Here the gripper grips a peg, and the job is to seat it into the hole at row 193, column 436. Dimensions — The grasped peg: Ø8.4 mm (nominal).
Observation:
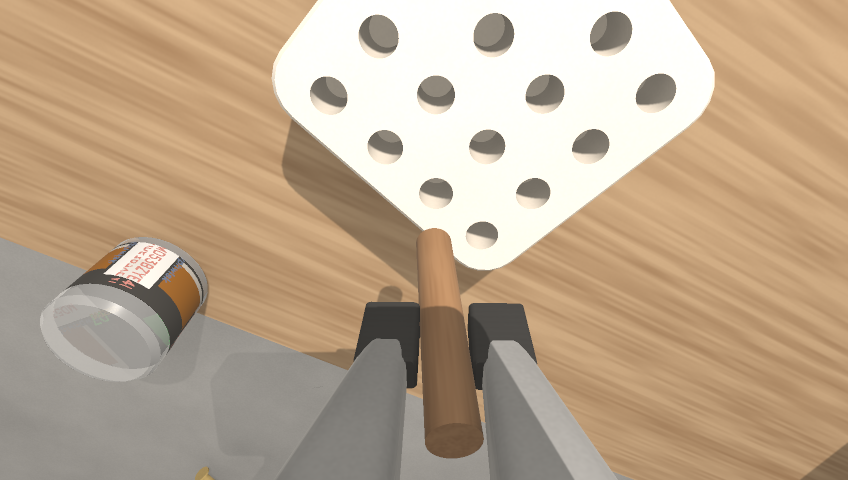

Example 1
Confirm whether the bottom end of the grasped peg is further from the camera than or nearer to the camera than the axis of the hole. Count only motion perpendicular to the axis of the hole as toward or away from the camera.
Further

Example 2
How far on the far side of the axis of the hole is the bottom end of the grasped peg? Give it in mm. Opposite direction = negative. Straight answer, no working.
6.9

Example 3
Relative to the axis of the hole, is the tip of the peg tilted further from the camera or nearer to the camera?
Nearer

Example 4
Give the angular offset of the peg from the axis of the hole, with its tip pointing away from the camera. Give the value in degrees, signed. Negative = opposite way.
-2

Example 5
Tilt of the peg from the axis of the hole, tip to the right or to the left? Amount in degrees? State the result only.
4° left

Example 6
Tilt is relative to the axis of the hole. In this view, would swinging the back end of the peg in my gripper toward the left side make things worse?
No
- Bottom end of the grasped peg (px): (433, 243)
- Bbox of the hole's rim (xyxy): [419, 178, 452, 208]
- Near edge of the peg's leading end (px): (434, 228)
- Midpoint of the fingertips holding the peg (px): (444, 316)
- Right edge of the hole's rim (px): (453, 194)
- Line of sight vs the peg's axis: 33°
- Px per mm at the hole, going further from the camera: 3.6
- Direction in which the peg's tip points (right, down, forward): [-0.04, -0.54, 0.84]
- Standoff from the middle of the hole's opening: 12.8 mm
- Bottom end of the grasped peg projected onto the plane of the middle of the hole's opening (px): (434, 217)
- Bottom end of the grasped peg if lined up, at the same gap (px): (435, 217)
